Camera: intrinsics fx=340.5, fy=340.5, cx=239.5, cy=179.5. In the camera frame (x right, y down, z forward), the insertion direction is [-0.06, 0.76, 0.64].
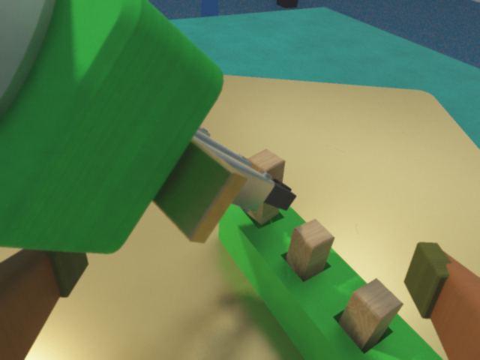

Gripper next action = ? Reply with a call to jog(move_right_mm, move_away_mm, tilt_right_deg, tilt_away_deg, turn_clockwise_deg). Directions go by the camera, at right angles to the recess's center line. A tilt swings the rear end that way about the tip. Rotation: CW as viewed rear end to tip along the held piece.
jog(0.6, 0.8, 2, 1, 10)

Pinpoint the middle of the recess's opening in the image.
(262, 212)

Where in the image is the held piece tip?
(261, 212)

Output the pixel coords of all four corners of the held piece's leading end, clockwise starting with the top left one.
(246, 212), (261, 202), (277, 213), (261, 224)

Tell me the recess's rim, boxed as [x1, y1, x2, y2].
[240, 198, 284, 229]

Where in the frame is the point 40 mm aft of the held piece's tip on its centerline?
(265, 162)

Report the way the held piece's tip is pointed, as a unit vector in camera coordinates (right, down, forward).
[-0.02, 0.76, 0.65]

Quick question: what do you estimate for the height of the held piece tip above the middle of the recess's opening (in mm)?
0.6 mm

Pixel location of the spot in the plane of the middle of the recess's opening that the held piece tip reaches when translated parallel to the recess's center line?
(261, 213)
